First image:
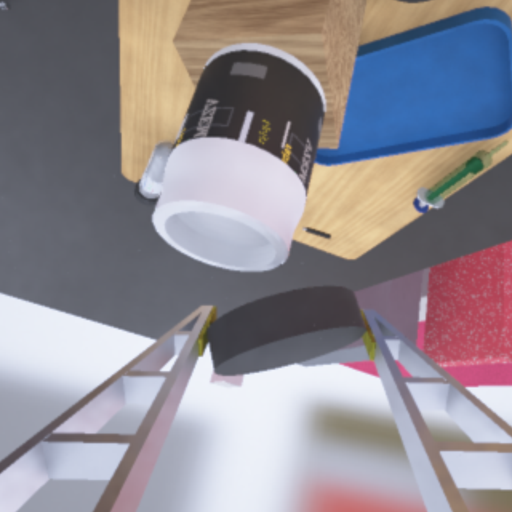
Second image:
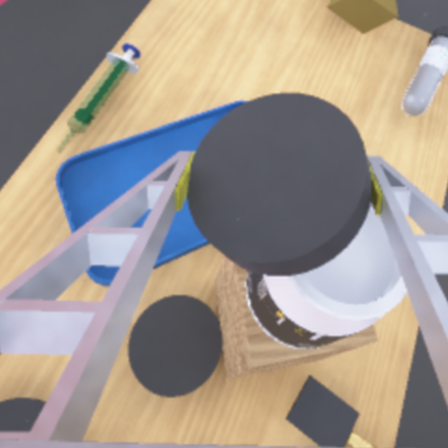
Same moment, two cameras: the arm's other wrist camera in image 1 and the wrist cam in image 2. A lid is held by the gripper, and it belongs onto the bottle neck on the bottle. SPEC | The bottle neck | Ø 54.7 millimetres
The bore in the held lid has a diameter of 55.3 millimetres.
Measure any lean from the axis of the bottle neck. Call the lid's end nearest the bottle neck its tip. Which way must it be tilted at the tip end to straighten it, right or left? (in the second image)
left
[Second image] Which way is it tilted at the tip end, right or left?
right
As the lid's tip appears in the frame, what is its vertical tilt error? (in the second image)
Tip tilted down
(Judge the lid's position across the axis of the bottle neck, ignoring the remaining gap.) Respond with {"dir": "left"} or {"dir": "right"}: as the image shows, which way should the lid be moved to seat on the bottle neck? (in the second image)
{"dir": "right"}
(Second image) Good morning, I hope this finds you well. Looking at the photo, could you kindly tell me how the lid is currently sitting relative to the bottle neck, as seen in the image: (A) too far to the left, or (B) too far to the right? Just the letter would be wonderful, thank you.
A
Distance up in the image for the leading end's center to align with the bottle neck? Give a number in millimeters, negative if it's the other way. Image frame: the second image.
-10
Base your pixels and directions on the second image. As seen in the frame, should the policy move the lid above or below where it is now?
Below
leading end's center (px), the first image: (281, 316)
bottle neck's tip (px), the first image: (220, 242)
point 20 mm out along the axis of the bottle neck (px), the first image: (206, 289)
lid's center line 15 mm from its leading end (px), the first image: (291, 353)
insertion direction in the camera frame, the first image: [0.20, -0.90, 0.38]
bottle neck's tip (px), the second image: (349, 242)
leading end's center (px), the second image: (285, 188)
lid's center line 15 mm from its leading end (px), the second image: (273, 169)
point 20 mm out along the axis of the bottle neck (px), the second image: (367, 225)
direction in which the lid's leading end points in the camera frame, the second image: [0.26, 0.54, 0.80]
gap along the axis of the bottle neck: 22 mm
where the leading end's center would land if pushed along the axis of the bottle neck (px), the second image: (273, 210)
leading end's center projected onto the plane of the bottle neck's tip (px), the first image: (292, 266)
